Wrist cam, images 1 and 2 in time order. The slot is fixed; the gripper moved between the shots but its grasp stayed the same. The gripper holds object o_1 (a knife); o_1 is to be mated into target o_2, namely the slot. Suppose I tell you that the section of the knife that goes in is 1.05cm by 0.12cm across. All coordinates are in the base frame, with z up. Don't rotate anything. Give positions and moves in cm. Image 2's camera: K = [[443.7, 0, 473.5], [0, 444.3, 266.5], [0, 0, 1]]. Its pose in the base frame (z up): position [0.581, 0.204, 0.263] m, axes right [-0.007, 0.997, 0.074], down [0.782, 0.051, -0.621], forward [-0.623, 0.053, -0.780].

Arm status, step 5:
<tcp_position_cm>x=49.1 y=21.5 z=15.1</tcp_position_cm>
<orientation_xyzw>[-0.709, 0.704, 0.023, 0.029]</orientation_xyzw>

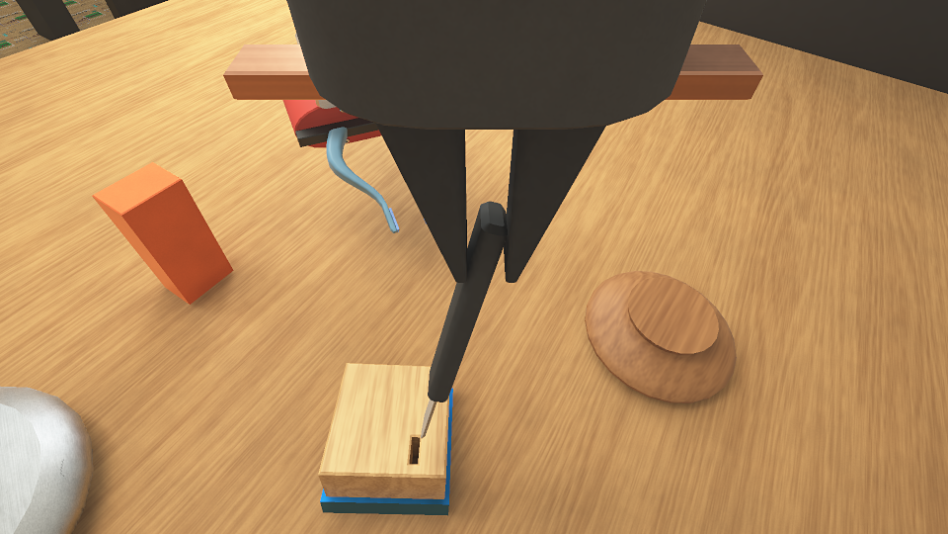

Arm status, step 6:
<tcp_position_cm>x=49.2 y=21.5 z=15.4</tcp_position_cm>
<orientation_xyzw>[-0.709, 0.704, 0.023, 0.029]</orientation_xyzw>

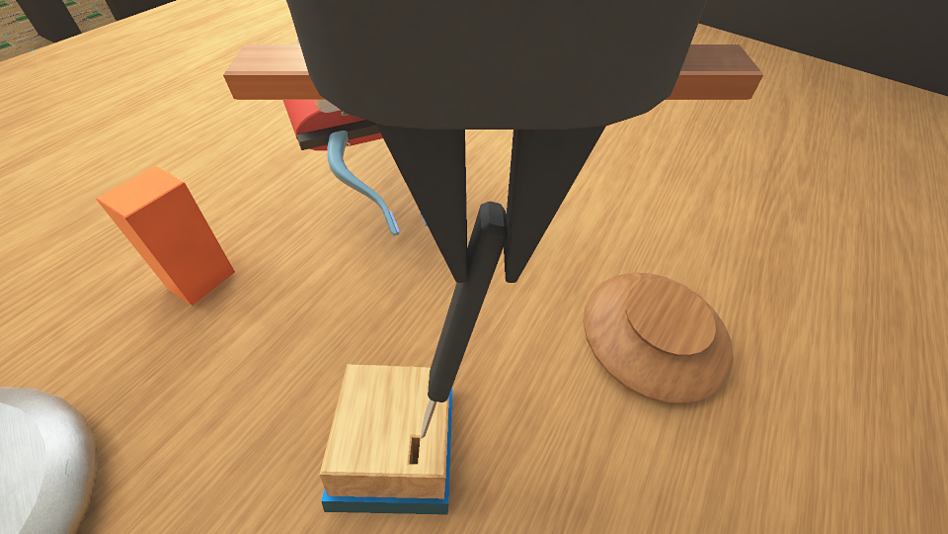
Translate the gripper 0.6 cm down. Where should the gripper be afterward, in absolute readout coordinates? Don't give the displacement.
x=49.2 y=21.5 z=14.8
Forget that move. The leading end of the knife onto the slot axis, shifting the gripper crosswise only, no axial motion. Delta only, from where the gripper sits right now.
x=-0.3 y=-0.4 z=0.0
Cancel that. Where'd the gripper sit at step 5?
x=49.1 y=21.5 z=15.1
